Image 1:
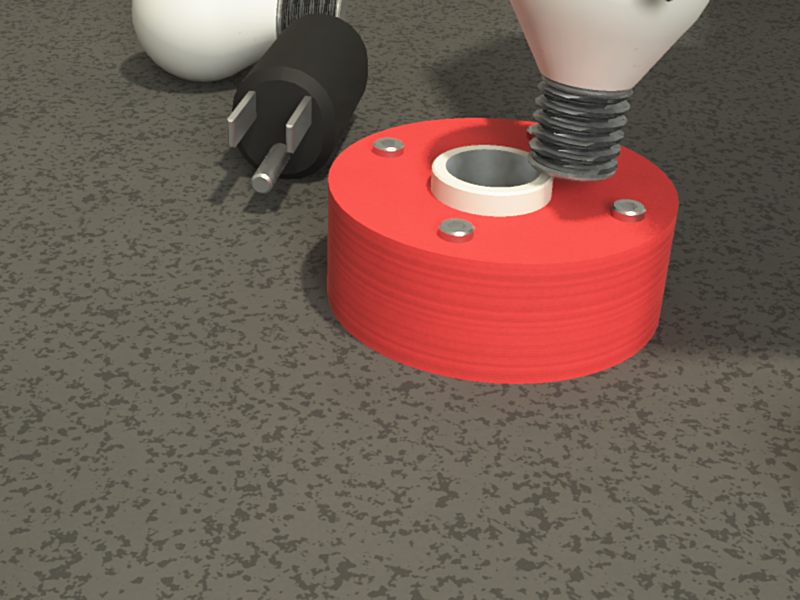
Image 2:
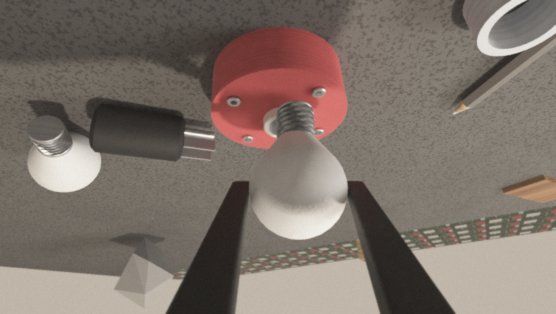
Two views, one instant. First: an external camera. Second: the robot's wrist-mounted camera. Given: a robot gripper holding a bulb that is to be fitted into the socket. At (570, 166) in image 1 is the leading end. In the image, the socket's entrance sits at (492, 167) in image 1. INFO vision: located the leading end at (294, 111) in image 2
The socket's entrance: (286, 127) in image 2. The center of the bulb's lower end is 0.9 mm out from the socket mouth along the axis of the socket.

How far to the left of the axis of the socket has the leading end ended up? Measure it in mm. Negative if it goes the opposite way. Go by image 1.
-14.2
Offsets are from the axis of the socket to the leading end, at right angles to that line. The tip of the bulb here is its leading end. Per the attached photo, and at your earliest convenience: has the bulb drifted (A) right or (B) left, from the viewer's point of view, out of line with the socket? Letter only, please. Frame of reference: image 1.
A
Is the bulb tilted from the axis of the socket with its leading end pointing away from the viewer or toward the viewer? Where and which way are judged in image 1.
toward
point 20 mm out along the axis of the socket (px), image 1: (501, 62)
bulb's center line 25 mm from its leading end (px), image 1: (595, 31)
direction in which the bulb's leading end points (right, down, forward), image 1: [-0.11, 0.89, 0.43]
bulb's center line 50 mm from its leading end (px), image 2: (298, 216)
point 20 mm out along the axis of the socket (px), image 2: (289, 163)
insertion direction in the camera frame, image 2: [-0.05, -0.89, 0.46]
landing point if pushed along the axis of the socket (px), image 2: (294, 110)
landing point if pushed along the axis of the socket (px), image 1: (570, 171)
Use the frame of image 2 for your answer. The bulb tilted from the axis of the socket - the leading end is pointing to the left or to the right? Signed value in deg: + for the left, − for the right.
-3
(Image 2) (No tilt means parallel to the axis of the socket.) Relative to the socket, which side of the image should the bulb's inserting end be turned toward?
Left
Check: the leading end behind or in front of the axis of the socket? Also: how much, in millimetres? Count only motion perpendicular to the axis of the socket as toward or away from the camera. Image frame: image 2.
in front, 13.5 mm
